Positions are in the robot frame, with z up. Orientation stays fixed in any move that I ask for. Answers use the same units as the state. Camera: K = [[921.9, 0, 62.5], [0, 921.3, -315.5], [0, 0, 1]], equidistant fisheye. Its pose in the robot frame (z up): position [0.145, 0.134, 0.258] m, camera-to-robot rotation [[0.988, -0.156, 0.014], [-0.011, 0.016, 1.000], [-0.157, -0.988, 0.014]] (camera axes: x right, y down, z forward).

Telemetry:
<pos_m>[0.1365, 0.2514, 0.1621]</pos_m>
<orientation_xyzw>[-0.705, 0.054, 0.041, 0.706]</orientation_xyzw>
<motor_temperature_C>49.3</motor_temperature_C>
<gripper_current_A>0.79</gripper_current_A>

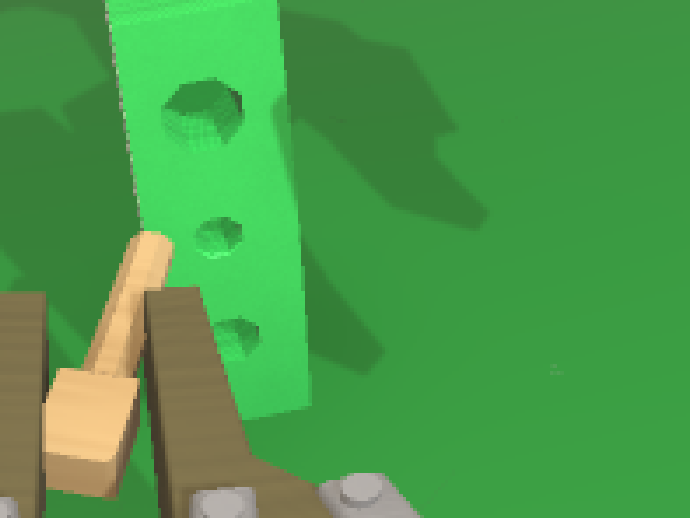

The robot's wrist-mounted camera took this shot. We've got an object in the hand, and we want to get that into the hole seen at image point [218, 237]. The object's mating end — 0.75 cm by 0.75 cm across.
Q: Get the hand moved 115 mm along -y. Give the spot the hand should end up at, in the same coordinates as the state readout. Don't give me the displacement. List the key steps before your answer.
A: Now at [0.1365, 0.2514, 0.1621]
Move by [0.0000, -0.1150, 0.0000]
x: 0.1365 + 0.0000 = 0.1365
y: 0.2514 - 0.1150 = 0.1364
z: 0.1621 + 0.0000 = 0.1621
=> [0.1365, 0.1364, 0.1621]

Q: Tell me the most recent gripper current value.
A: 0.79 A
